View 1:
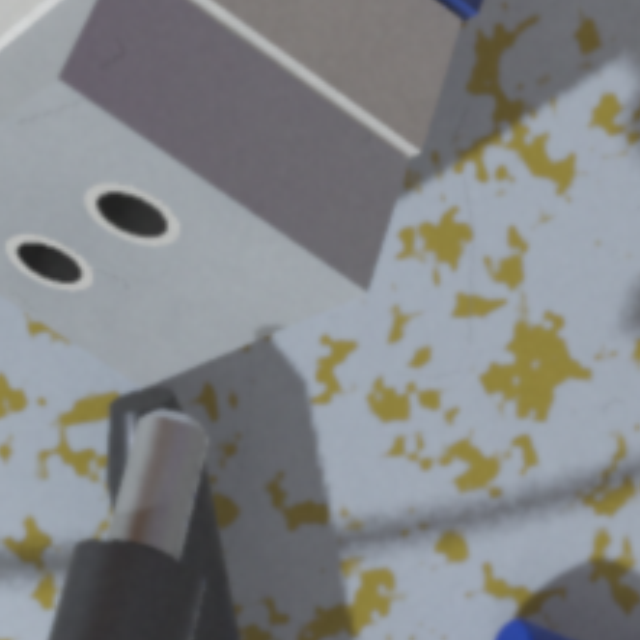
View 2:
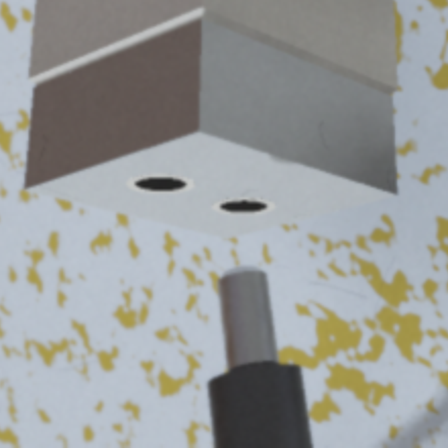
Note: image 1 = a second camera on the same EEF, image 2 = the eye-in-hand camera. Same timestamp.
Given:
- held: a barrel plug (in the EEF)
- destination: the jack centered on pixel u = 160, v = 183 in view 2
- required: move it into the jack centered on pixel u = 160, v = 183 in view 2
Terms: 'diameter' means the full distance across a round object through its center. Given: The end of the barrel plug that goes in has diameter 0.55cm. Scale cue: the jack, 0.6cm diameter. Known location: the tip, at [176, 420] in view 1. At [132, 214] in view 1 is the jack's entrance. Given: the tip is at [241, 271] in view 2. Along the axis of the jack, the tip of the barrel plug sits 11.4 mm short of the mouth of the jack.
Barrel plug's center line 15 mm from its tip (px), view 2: [259, 416]
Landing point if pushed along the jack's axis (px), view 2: [242, 168]
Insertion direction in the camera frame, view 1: [0.34, -0.72, 0.61]
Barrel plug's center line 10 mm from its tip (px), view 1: [142, 550]
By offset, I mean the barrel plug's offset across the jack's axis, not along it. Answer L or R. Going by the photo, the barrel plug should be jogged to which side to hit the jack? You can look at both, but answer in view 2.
L
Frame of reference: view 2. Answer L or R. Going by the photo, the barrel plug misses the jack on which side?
R
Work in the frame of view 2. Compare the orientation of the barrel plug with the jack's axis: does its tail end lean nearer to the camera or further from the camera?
Nearer
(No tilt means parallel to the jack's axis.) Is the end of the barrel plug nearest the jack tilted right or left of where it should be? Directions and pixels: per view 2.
left
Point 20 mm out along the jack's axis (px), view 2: [153, 364]
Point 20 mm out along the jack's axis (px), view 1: [33, 443]
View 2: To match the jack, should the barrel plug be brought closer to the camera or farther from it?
Farther
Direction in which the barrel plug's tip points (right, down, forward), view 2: [-0.17, -0.85, 0.49]
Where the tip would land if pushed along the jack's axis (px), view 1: [223, 295]
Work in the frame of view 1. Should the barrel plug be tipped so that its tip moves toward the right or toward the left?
Its tip should move toward the right.
